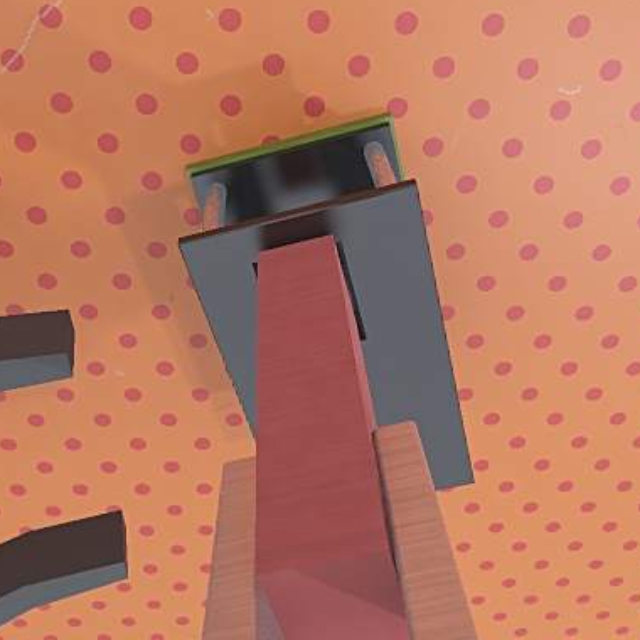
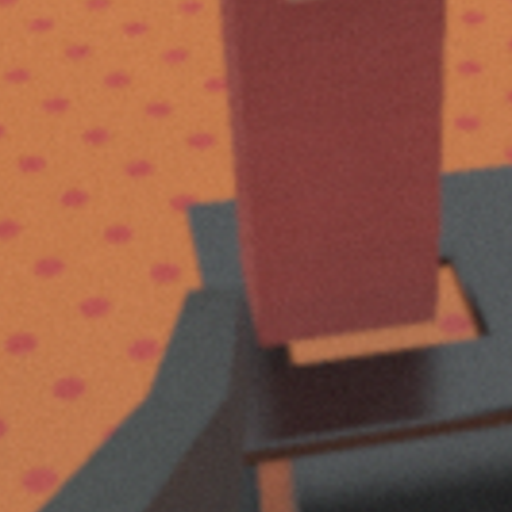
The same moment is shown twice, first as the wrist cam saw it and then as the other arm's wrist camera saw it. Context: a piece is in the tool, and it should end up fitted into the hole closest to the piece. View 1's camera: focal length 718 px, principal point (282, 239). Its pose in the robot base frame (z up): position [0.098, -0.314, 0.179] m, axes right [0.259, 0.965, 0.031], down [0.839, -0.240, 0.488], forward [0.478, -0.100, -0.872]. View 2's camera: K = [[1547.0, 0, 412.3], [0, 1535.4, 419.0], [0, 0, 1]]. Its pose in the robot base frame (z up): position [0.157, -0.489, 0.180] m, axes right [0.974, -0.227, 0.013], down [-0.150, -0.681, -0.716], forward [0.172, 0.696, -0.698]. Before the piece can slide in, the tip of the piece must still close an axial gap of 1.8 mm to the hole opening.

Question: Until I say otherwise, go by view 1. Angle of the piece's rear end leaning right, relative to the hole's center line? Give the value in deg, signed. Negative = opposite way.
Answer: 0
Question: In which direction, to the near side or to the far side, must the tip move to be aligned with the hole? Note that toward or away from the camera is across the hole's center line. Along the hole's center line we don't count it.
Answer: far side
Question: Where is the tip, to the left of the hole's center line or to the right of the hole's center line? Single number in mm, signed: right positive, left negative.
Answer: -0.3
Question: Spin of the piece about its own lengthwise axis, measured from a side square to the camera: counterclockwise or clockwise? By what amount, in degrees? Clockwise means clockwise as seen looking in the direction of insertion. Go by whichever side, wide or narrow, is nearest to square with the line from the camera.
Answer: 9 degrees counterclockwise
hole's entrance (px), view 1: (311, 302)
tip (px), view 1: (308, 288)
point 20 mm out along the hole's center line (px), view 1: (317, 357)
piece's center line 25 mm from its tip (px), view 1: (315, 358)
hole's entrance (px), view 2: (375, 302)
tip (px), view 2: (337, 295)
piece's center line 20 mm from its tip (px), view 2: (334, 176)
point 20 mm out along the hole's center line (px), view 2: (374, 184)
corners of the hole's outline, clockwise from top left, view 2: (272, 274), (449, 250), (483, 332), (295, 359)
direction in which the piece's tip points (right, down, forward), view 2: [-0.01, 0.71, 0.70]
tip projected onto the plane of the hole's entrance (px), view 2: (338, 305)
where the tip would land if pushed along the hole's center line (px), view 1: (308, 284)
